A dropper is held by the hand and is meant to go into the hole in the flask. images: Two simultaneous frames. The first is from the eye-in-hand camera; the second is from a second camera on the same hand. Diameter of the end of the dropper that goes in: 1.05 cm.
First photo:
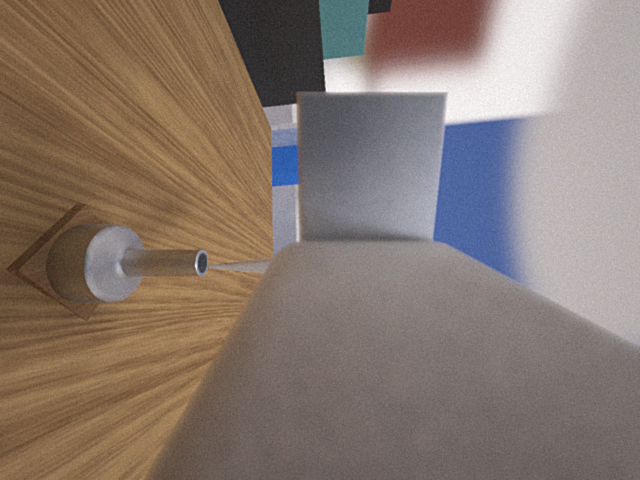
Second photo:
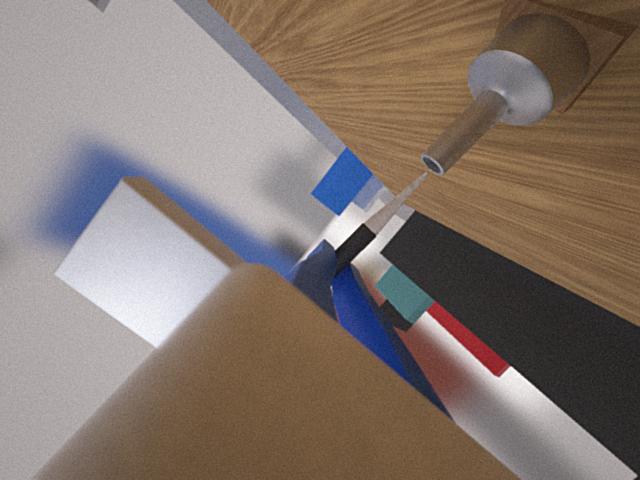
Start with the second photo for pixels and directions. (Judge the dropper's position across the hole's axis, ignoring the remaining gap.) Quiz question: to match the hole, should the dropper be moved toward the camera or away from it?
Away from it
